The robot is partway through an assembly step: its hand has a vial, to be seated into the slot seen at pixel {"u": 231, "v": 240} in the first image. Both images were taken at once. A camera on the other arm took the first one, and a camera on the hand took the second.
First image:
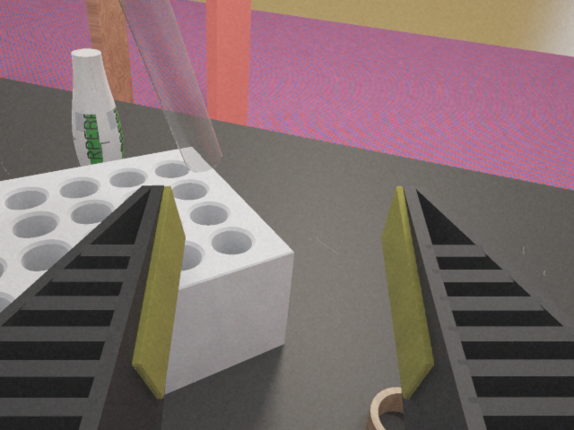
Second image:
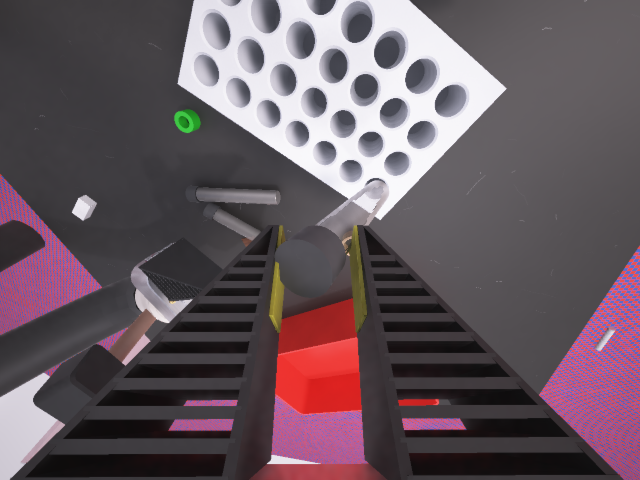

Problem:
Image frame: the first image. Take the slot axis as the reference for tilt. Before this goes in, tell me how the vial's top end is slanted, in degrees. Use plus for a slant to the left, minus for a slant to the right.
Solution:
+17°
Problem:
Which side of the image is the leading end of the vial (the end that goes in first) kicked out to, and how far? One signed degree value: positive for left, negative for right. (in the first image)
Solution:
-17°
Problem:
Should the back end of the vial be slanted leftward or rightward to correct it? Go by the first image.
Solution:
It should be slanted rightward.
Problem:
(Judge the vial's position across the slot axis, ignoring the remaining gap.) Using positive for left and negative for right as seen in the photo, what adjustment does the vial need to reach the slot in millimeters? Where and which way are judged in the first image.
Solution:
-11 mm
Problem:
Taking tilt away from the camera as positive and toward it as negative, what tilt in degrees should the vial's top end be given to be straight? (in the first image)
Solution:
+6°
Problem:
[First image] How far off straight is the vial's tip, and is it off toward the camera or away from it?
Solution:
6°, away from the camera
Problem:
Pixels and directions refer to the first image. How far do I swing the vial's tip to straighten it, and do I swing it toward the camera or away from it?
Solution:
6°, toward the camera
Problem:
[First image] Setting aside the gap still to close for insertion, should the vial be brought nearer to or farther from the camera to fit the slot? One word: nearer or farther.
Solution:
nearer
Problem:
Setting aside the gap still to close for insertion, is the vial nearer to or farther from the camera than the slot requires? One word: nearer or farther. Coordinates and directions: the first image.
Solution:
farther
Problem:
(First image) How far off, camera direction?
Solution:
7 mm too far from the camera.
